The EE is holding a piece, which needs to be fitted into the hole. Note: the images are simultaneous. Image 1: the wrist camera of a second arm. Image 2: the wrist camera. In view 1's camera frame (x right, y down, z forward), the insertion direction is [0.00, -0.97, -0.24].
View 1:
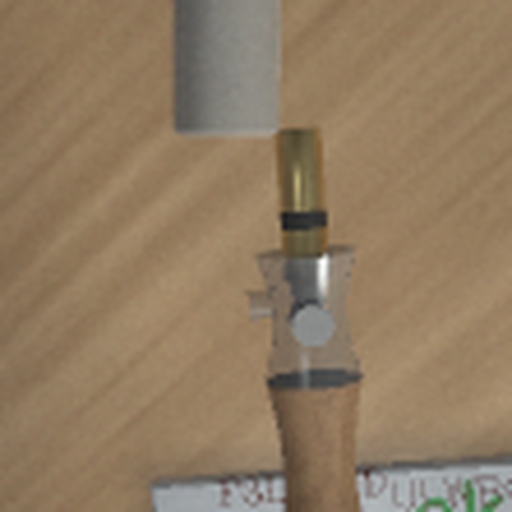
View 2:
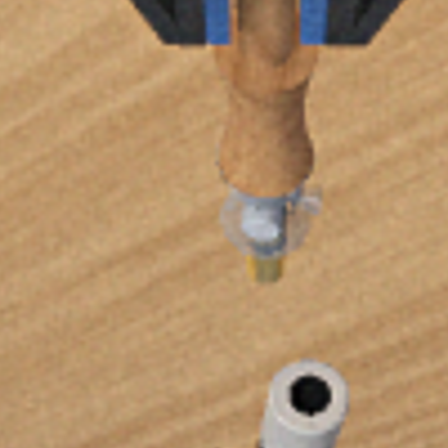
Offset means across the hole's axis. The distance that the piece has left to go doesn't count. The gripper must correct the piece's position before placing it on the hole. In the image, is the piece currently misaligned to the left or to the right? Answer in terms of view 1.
To the right
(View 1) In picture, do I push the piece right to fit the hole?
No
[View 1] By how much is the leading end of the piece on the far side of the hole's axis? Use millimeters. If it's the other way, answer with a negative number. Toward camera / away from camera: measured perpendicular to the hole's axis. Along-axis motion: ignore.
16
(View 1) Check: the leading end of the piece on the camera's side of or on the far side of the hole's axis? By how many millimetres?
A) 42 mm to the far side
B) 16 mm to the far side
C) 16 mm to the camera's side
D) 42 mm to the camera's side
B
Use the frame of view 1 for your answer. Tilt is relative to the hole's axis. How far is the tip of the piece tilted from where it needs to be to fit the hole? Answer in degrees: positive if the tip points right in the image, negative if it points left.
-4°
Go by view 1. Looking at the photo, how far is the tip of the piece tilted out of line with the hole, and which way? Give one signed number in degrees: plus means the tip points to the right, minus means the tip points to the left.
-4°
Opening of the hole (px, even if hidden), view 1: [226, 133]
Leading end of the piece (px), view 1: [297, 128]
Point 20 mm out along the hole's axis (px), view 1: [226, 341]
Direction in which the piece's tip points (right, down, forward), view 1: [-0.08, -0.97, -0.23]
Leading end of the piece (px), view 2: [265, 268]
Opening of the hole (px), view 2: [309, 395]
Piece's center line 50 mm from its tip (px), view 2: [266, 28]
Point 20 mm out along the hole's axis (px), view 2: [329, 326]
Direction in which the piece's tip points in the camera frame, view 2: [0.01, 0.32, 0.95]
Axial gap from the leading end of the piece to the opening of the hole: 0 mm
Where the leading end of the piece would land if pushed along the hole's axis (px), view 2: [265, 269]
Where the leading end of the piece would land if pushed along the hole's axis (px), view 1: [297, 124]
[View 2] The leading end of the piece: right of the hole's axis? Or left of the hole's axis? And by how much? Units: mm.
Left, 9 mm
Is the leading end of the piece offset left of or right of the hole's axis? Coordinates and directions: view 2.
Left
